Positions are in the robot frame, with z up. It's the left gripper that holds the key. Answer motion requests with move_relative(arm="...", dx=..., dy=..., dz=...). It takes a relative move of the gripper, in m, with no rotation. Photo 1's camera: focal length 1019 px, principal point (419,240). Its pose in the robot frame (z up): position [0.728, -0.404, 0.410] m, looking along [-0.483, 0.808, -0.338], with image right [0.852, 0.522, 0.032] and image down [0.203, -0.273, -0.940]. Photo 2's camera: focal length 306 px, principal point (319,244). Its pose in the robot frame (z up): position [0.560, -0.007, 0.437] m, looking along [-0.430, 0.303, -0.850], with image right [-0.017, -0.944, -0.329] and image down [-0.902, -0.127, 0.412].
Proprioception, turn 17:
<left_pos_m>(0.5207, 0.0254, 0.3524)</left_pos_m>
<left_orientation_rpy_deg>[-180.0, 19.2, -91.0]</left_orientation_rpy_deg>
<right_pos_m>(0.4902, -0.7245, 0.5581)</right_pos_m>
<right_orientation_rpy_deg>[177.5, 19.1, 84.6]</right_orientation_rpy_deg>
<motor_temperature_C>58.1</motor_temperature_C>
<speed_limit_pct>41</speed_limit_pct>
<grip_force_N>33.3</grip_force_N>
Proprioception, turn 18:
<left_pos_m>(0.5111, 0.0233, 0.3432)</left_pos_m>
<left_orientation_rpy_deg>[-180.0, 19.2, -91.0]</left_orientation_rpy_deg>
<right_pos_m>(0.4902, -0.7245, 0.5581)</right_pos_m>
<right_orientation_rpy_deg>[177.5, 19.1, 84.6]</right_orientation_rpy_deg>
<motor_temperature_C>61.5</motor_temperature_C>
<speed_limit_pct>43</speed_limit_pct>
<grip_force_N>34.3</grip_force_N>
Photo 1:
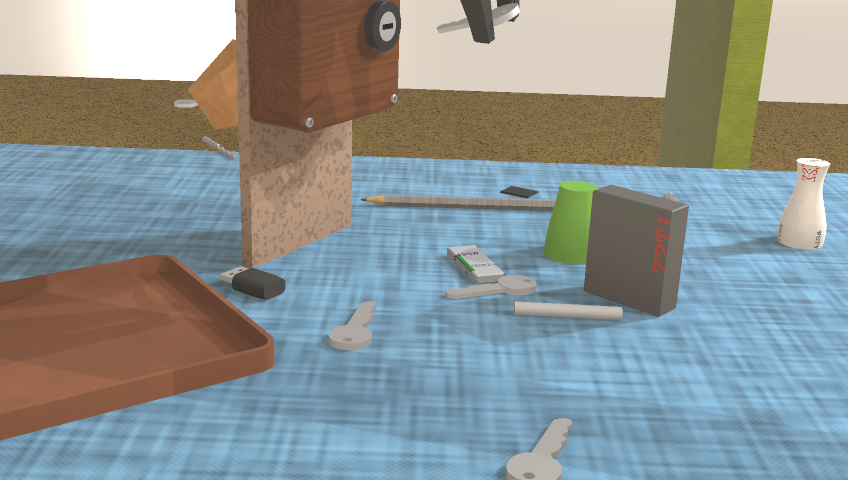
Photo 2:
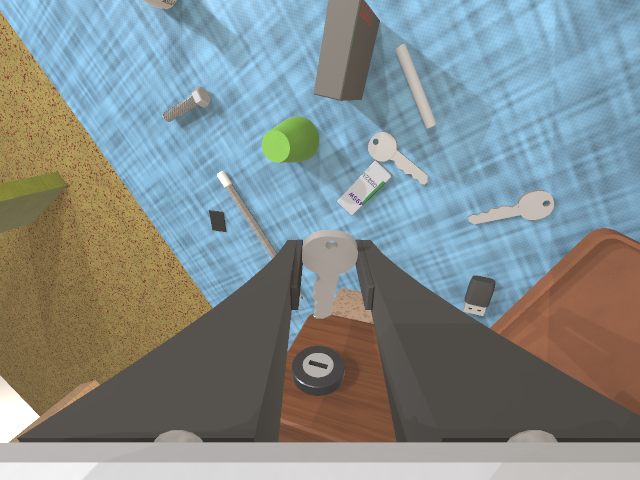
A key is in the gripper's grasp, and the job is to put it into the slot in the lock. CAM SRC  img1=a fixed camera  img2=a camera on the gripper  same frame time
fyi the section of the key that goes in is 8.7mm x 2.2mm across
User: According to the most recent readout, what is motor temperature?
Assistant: 61.5 C
